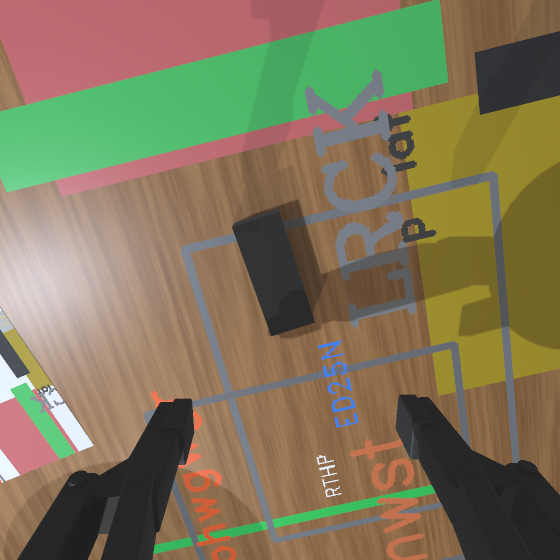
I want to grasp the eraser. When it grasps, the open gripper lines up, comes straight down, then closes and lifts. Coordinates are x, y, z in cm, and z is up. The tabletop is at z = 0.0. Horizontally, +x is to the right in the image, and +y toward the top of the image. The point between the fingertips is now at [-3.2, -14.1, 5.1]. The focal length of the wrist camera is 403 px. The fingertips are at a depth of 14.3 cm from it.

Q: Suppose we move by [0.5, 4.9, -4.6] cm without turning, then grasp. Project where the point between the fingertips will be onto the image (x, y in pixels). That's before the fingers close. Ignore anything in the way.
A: [300, 250]

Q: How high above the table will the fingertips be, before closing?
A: 0.5 cm

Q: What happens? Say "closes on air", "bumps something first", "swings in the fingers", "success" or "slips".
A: success

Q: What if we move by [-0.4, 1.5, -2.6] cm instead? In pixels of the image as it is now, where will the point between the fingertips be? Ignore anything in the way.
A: [282, 343]

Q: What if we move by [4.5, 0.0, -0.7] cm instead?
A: [415, 399]
